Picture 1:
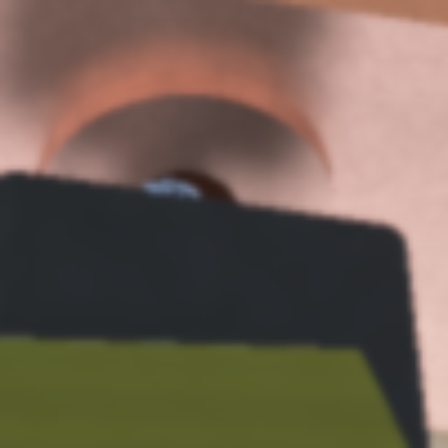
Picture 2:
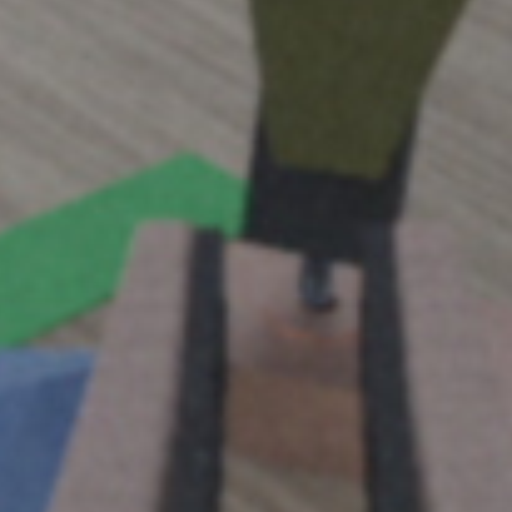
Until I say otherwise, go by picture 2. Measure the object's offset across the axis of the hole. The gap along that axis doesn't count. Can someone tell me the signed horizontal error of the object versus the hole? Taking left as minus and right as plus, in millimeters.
-1 mm

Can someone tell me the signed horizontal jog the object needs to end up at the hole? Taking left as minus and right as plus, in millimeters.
+1 mm

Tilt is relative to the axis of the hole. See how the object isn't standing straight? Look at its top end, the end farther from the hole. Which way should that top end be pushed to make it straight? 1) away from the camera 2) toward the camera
2

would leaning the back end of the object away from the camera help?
no

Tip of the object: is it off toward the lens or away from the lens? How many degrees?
Toward the lens, 5°
